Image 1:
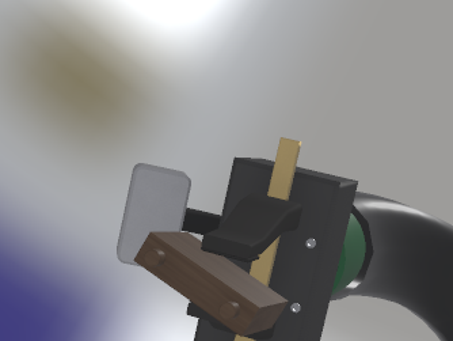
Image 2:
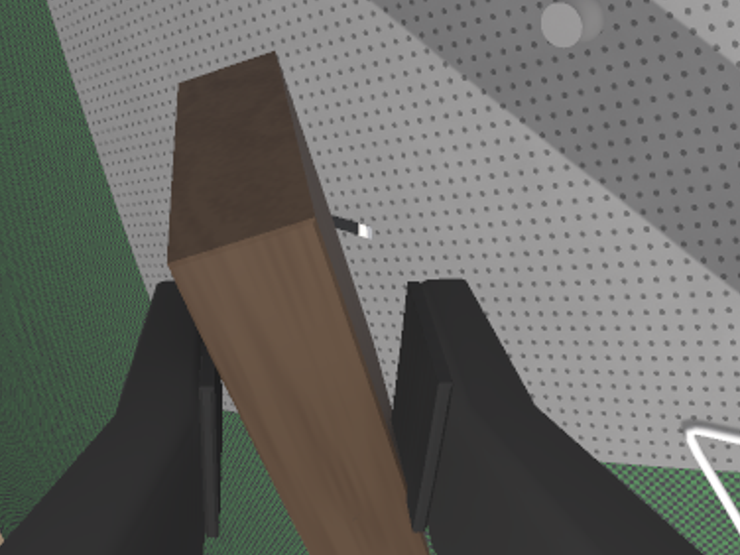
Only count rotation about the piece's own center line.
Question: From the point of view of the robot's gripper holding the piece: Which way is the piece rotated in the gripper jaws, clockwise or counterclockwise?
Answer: counterclockwise

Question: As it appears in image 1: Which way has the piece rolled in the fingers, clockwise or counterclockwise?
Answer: clockwise
